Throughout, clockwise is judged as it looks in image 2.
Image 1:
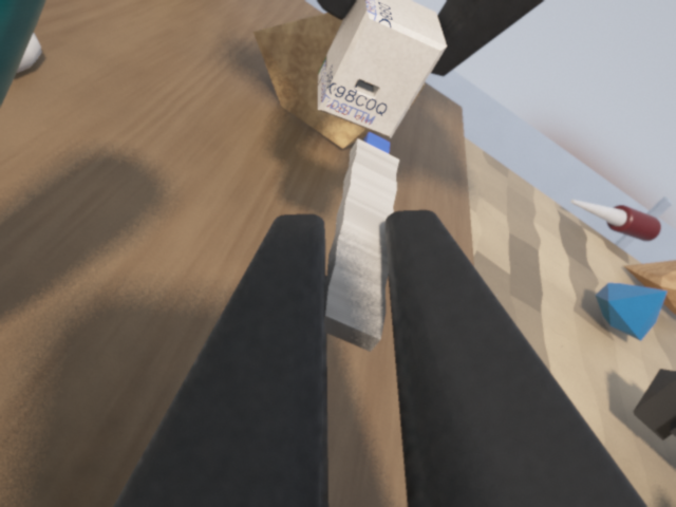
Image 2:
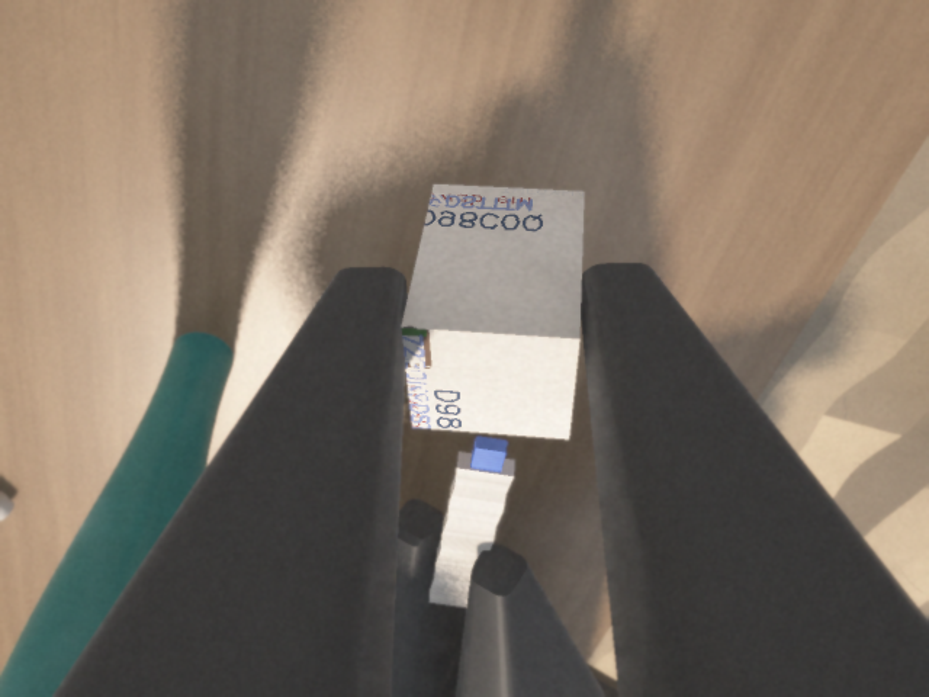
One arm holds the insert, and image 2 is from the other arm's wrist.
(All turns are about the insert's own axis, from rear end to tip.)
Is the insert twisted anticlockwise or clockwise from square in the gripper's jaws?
Anticlockwise
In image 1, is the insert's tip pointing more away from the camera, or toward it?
Away
